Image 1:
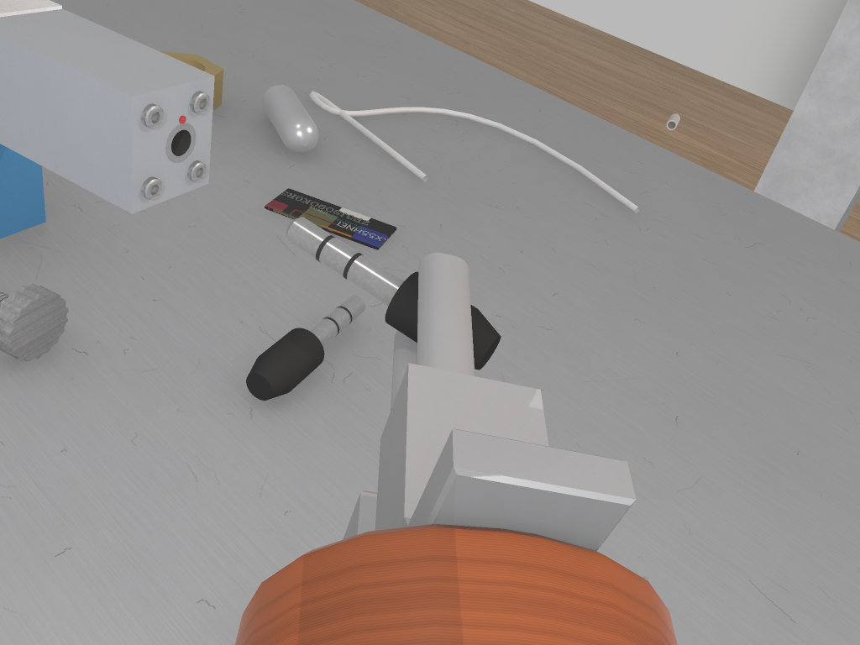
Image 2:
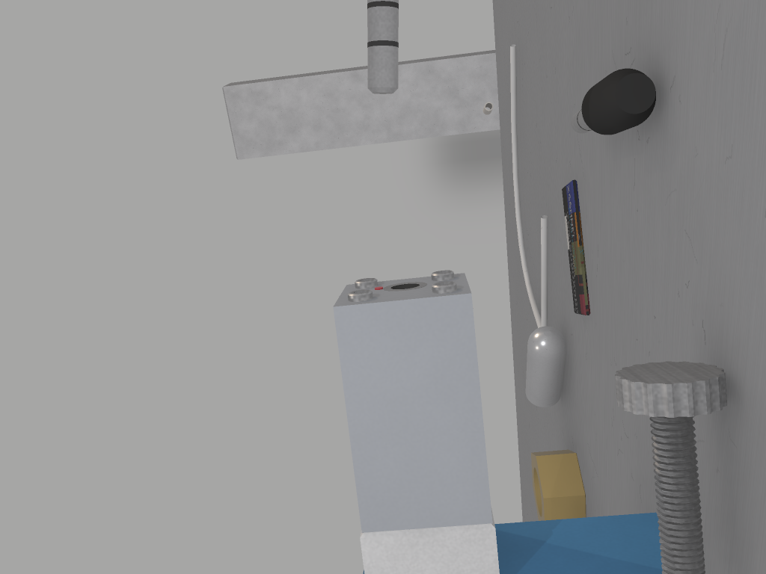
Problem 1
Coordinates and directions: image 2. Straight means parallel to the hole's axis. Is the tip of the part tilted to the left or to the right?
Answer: The tip is tilted to the left.

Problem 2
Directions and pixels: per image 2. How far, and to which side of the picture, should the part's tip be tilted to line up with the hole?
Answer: 6° to the right

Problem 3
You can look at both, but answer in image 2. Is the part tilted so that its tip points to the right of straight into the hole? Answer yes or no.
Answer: no

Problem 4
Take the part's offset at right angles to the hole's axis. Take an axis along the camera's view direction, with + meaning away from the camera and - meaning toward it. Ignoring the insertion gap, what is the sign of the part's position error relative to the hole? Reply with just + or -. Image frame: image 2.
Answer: -

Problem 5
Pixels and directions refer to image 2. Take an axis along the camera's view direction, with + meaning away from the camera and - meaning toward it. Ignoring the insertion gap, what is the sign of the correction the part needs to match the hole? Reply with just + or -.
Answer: +
